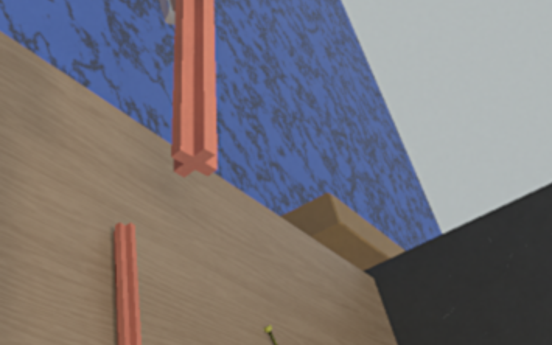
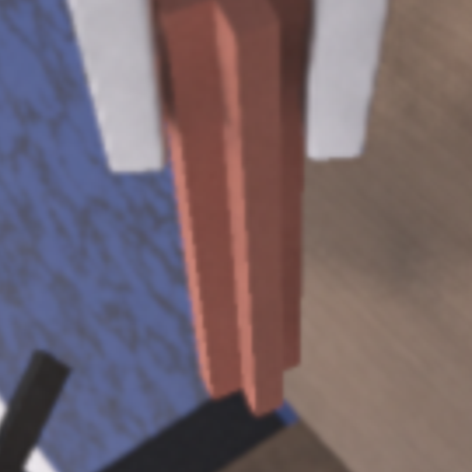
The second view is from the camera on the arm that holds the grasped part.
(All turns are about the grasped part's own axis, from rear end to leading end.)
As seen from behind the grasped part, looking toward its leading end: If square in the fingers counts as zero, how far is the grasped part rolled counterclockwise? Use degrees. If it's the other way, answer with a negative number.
18

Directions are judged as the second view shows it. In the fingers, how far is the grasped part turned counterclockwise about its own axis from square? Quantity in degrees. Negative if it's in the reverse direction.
18

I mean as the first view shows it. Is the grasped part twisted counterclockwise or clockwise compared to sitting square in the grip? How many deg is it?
clockwise, 18°

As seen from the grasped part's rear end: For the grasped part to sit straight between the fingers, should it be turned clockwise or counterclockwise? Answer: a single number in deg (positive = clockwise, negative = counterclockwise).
18
